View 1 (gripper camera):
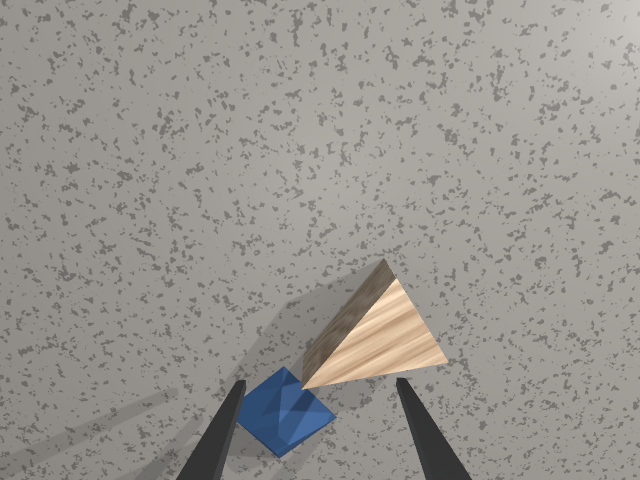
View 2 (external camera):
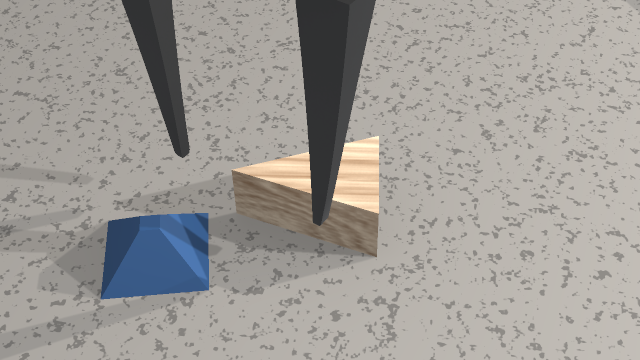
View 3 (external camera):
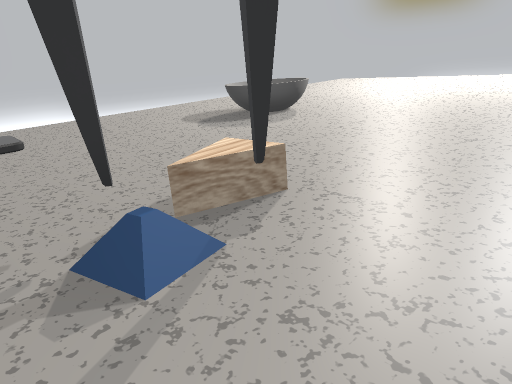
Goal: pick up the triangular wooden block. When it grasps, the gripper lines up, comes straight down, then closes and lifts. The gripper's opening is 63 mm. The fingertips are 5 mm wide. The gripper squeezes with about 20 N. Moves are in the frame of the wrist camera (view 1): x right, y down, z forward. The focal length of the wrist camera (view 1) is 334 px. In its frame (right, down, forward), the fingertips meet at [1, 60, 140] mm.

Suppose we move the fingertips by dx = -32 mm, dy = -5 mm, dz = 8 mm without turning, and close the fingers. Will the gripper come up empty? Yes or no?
Yes

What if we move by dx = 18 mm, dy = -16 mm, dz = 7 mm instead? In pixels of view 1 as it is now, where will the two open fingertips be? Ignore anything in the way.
[291, 340] and [434, 338]

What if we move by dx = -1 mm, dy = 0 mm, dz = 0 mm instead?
[242, 383] and [392, 381]
